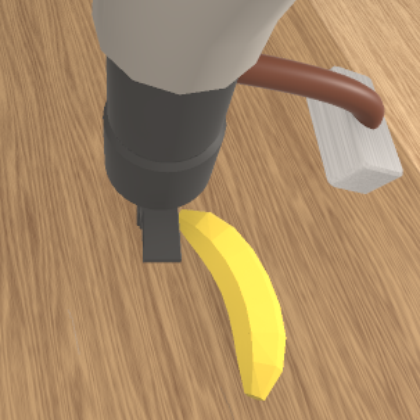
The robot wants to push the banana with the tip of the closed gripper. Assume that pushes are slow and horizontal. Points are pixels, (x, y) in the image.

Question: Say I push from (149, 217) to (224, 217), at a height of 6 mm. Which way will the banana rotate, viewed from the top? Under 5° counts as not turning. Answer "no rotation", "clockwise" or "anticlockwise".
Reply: clockwise
